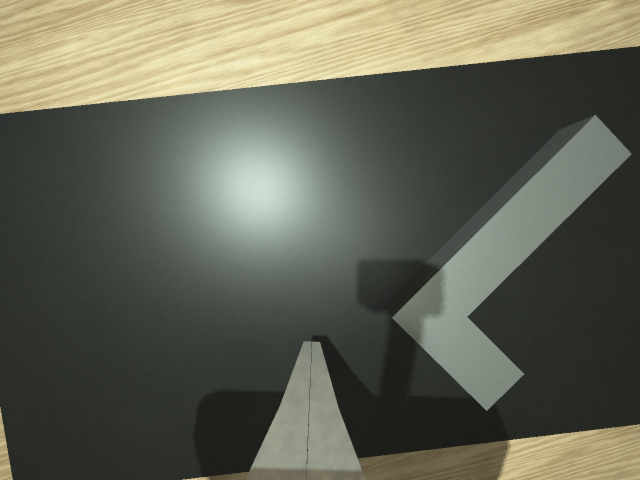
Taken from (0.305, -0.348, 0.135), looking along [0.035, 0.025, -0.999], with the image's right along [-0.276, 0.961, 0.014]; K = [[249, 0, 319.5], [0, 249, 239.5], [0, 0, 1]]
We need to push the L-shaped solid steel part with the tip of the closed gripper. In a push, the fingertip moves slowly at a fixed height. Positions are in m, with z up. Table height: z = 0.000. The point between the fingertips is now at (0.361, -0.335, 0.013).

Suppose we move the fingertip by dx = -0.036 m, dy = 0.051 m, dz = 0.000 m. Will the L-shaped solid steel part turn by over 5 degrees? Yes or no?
No
